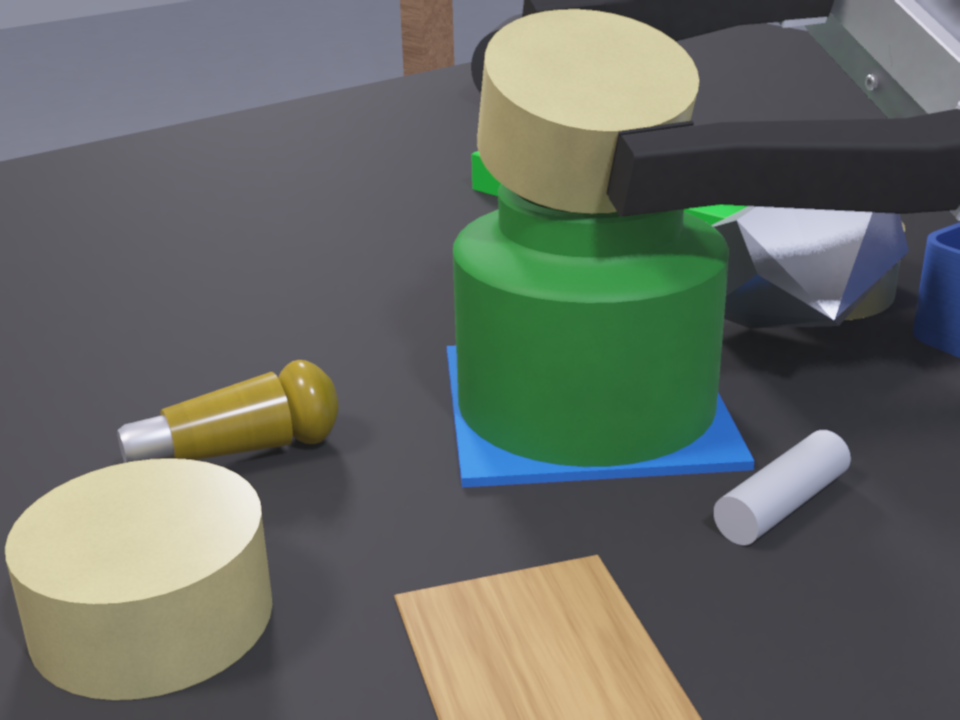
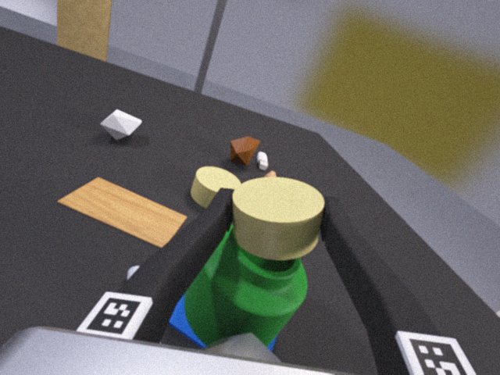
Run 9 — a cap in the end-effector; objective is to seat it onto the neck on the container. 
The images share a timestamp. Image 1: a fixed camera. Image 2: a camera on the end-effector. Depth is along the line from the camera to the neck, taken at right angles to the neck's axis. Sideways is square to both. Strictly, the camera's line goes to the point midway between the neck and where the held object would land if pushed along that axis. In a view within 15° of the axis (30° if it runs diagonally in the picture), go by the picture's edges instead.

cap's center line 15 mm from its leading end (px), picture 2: [276, 212]
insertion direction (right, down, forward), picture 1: [0.02, 0.89, 0.45]
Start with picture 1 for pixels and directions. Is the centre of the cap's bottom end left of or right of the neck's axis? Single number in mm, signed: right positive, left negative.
-3.9
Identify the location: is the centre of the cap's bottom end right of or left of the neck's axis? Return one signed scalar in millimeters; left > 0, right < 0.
3.9
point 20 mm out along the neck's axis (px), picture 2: [278, 224]
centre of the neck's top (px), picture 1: [590, 186]
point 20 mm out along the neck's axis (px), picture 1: [592, 119]
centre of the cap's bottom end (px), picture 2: [275, 230]
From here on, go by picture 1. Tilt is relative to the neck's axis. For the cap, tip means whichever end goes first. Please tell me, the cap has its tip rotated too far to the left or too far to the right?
Too far to the left.
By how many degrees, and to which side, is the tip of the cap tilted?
7° to the left
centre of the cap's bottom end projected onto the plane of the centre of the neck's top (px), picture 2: [268, 242]
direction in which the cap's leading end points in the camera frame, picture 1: [-0.08, 0.69, 0.72]
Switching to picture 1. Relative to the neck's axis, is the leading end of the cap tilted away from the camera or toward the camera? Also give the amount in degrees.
19° away
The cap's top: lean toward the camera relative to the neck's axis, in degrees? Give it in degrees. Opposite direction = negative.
19
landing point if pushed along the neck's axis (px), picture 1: [577, 187]
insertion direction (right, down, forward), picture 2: [-0.36, 0.80, 0.48]
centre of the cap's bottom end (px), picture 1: [578, 148]
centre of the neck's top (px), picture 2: [266, 245]
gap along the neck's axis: 11.7 mm
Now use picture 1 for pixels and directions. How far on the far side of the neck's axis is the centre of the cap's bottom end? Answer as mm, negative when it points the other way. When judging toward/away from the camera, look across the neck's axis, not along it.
-0.6
